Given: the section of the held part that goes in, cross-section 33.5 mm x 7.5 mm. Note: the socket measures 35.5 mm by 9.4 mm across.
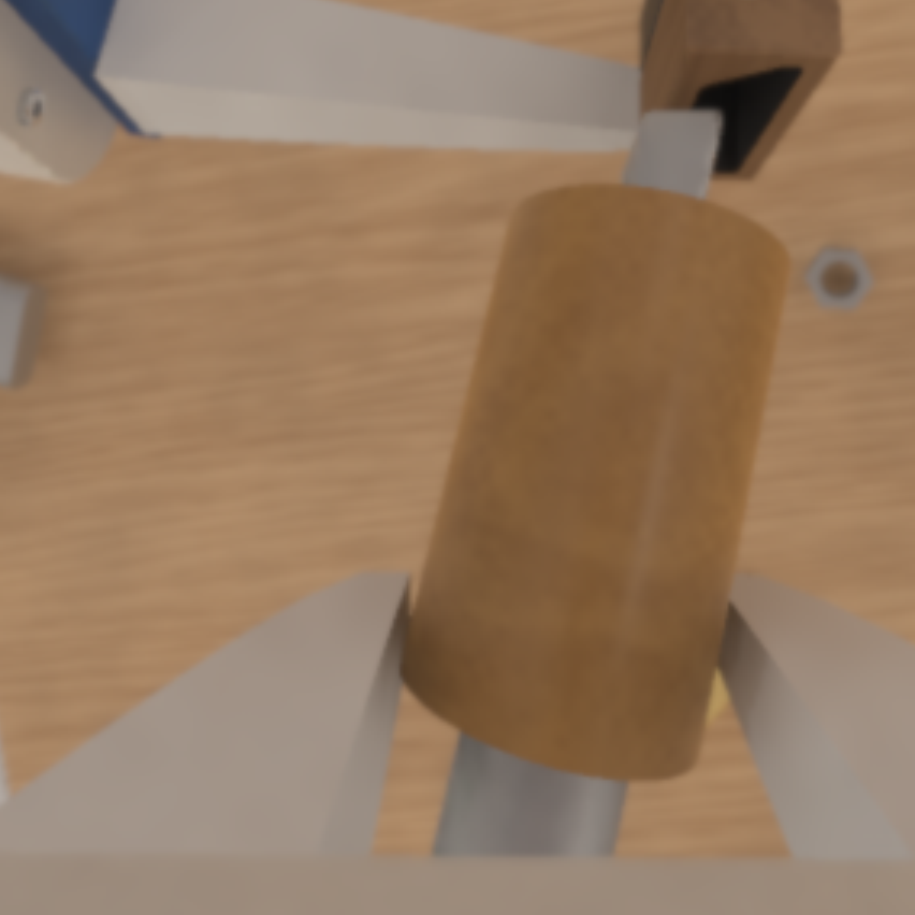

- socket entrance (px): (725, 126)
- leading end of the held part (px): (665, 147)
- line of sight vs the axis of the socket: 70°
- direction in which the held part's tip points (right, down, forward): [0.24, -0.94, 0.23]
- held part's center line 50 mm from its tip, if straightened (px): (666, 629)
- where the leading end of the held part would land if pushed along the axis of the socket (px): (665, 123)
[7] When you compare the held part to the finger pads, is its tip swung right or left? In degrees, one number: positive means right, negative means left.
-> 13
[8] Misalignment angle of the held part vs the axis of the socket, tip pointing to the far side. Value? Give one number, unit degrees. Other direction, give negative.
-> -1
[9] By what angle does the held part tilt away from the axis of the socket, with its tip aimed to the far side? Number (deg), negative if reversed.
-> -1
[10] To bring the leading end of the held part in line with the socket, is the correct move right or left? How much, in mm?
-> right, 6.6 mm
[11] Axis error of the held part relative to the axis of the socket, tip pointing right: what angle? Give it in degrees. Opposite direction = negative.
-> 12
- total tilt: 12°
